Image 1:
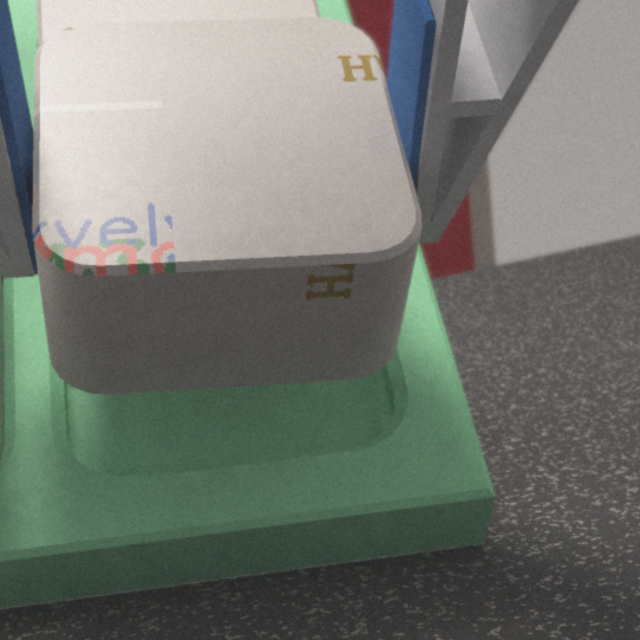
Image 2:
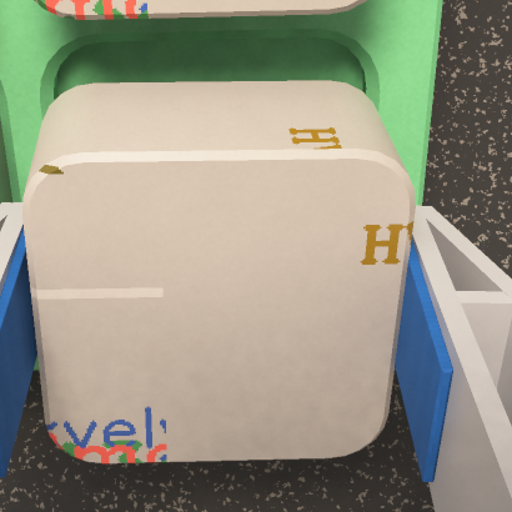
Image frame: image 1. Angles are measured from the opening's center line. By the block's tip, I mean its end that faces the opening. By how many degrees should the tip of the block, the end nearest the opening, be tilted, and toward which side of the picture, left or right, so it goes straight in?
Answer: 3.0° to the right
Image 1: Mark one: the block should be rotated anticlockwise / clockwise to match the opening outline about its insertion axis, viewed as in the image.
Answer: anticlockwise
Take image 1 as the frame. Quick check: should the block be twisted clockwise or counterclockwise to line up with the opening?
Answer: counterclockwise
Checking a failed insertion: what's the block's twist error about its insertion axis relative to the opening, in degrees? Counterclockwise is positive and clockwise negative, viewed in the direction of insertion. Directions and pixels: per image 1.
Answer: -1.7°
